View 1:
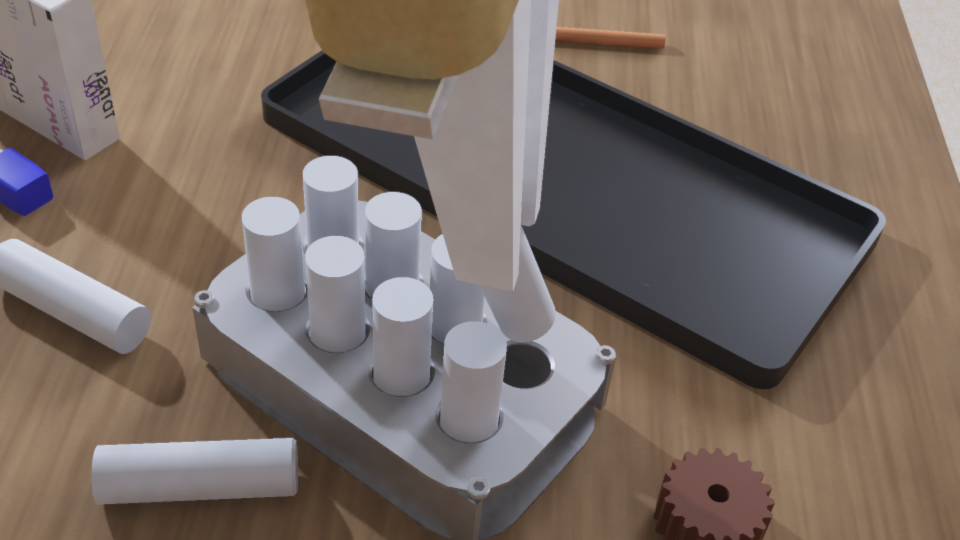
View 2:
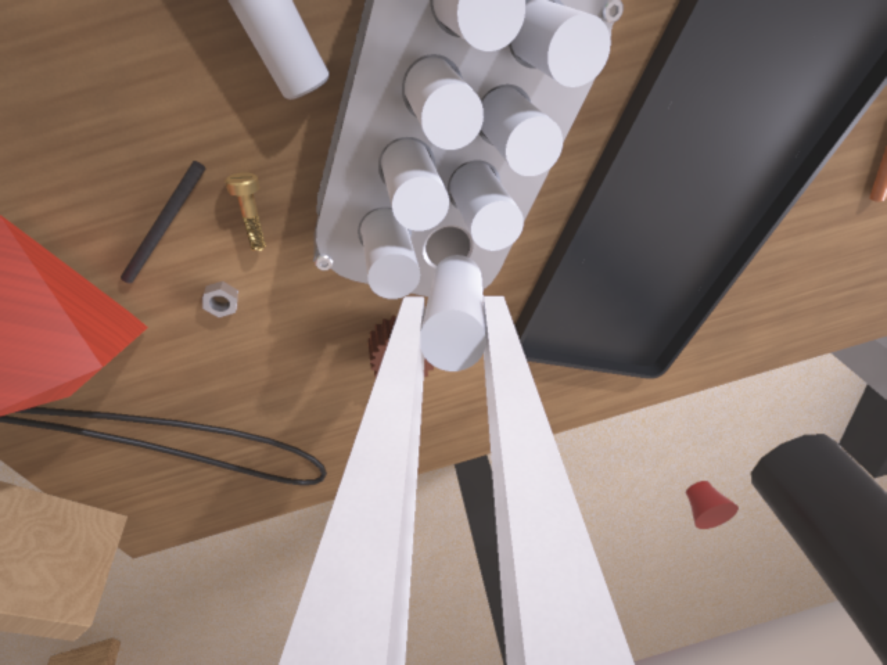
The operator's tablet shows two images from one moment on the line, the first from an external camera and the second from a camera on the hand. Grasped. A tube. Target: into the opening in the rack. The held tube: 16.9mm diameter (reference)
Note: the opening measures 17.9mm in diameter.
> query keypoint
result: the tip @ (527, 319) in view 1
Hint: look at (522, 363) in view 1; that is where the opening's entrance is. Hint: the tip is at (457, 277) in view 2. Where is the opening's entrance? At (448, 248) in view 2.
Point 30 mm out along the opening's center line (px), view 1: (531, 295)
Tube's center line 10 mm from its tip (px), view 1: (519, 300)
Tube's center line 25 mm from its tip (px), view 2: (455, 300)
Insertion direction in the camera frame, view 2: [-0.19, -0.61, 0.77]
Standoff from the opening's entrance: 21.0 mm
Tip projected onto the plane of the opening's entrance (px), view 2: (446, 249)
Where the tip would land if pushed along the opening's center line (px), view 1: (521, 366)
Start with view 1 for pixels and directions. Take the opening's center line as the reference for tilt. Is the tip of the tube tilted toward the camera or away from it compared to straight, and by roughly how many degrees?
Away from the camera, 11°
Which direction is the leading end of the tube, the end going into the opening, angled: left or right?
right
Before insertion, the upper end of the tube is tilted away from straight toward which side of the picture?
Left
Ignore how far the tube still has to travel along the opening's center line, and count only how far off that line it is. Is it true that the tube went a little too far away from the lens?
No
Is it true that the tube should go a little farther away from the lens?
Yes
